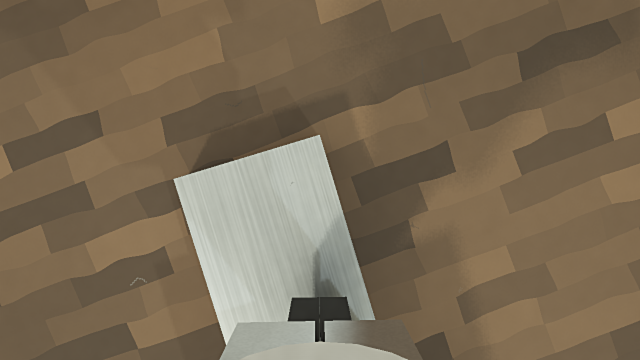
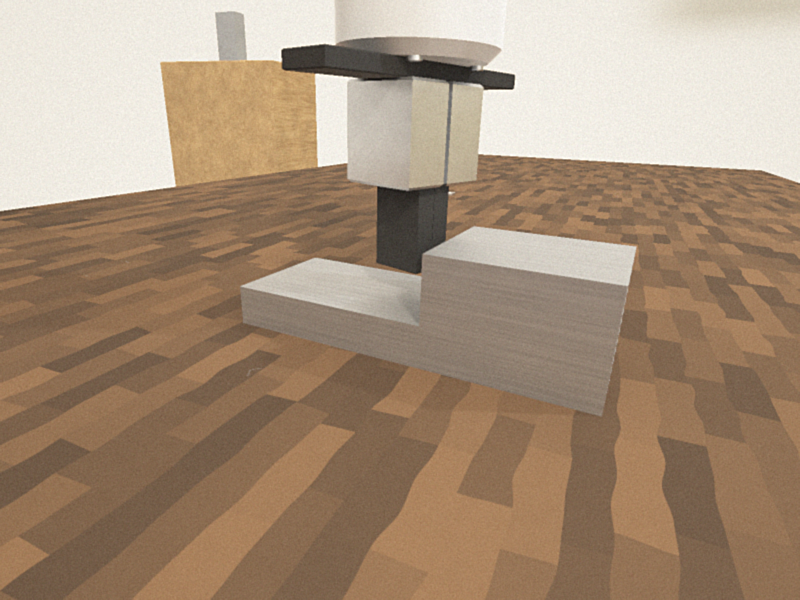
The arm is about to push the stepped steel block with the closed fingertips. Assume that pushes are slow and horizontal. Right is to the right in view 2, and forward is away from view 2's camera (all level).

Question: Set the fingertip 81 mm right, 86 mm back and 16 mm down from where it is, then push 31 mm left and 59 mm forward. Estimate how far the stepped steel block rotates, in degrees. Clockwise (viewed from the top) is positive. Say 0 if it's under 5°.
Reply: -8
